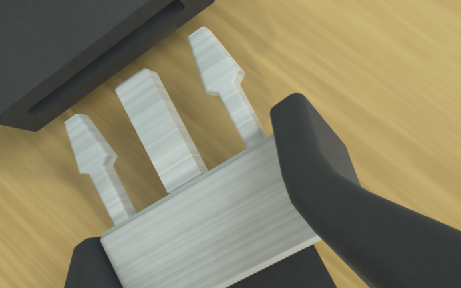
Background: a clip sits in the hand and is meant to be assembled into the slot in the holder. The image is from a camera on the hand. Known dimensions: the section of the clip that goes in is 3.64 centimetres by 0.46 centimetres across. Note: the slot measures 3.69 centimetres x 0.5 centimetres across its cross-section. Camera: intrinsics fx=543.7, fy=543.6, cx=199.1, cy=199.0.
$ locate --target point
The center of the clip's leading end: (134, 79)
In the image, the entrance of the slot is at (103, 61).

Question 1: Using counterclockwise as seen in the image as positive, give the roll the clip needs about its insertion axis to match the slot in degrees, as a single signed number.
-3

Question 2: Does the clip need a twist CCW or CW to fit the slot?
It needs a 3° twist CW.

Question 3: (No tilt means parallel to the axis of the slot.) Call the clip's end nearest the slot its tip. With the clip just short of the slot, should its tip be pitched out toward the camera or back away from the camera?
Back away from the camera

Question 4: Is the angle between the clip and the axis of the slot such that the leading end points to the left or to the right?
Right

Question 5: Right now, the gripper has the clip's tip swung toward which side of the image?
Right

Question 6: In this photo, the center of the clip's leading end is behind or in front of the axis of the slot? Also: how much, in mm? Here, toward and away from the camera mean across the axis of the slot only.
In front, 2 mm

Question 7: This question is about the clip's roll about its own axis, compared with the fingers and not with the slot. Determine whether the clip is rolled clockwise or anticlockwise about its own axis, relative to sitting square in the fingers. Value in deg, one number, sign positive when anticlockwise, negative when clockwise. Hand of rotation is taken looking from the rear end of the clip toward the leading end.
-6

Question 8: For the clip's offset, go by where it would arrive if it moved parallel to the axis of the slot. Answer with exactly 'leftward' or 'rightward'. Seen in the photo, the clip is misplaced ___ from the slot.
rightward

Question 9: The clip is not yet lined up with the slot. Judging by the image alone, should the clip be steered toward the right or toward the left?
Toward the left

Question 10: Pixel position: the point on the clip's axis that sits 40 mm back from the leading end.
(234, 271)

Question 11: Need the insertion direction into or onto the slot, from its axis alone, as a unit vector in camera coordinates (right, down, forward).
[-0.48, -0.86, 0.16]

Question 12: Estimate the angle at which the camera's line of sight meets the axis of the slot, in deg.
63°

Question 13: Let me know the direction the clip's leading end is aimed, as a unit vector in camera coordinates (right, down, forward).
[-0.46, -0.88, 0.12]

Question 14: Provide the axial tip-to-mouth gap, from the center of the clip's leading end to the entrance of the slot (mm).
7 mm

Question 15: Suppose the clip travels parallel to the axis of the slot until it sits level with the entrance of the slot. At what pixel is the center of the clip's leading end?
(117, 48)
